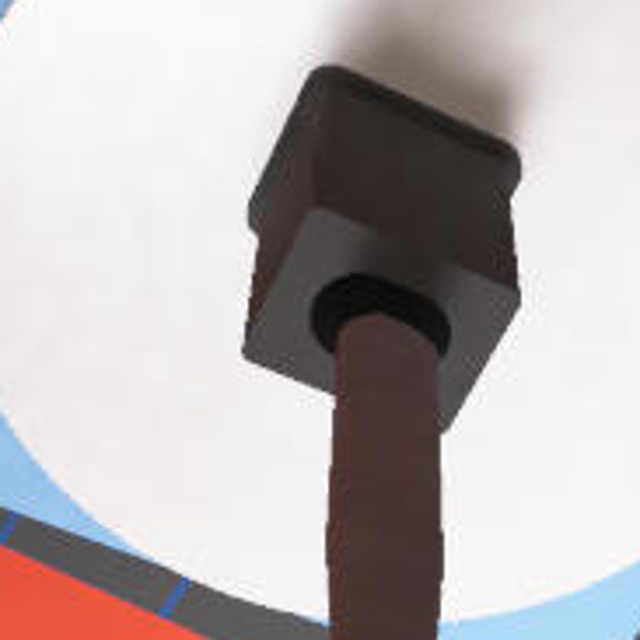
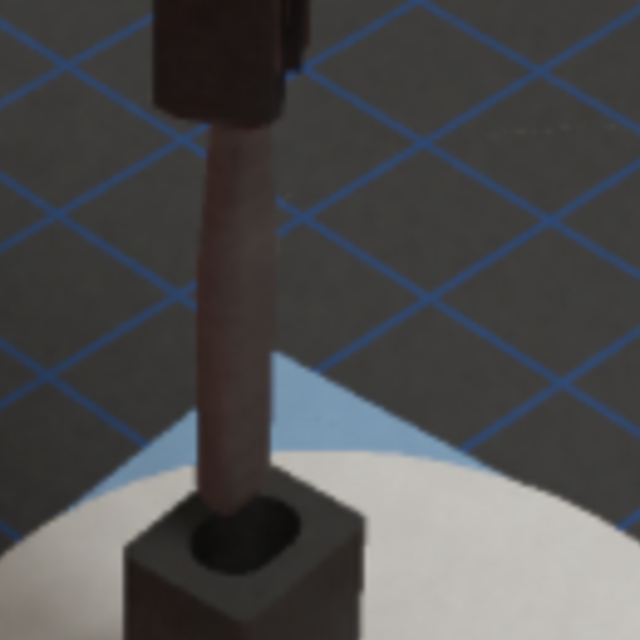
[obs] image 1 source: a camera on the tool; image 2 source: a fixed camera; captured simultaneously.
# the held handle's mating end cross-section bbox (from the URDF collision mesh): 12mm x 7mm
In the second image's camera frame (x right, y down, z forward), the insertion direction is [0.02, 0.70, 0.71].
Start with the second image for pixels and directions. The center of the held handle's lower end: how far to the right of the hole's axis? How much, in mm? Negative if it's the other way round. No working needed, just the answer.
-1.8

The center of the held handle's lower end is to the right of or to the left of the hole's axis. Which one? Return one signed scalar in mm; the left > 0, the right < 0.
1.8

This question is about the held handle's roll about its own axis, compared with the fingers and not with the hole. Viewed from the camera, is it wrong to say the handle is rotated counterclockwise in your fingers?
Yes

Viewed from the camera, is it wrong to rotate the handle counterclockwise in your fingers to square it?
No

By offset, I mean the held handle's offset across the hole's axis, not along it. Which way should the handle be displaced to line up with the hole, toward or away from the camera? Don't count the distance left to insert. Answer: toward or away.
toward

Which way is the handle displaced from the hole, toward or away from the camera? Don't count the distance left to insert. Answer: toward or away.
away
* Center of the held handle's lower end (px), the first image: [388, 333]
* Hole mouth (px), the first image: [380, 327]
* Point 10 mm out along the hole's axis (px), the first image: [379, 370]
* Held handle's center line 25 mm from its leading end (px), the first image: [386, 452]
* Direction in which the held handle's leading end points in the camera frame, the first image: [-0.02, -0.58, 0.81]
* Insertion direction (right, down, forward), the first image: [-0.02, -0.58, 0.81]
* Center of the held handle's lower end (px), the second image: [232, 498]
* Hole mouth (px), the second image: [245, 534]
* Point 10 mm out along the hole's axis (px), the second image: [246, 480]
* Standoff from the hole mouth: 5.3 mm
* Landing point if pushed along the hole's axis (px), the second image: [232, 527]
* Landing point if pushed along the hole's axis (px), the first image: [388, 311]

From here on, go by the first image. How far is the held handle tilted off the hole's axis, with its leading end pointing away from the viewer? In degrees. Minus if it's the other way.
0.0
